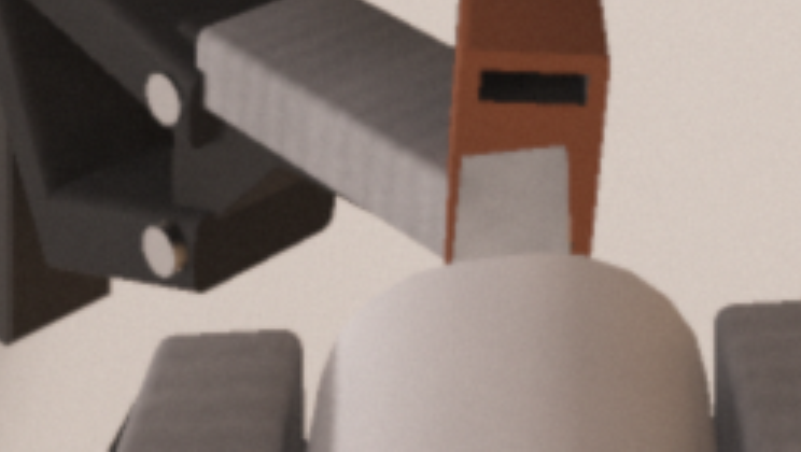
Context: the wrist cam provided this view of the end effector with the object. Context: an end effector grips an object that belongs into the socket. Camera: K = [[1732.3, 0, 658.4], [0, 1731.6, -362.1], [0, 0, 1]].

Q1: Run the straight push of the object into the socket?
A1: No. Roll the object 11° clockwise, as seen from its rear end. Then guide it straight in.
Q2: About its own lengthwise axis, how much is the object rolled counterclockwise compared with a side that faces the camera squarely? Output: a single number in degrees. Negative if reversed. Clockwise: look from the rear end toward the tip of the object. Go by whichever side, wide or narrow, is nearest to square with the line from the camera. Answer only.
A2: +7
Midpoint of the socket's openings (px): (526,173)
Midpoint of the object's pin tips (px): (526,250)
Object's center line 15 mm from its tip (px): (522,415)
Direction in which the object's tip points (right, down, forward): [-0.06, -0.25, 0.97]
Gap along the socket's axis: 8 mm
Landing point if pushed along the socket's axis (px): (523,173)
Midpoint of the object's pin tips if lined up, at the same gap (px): (529,250)
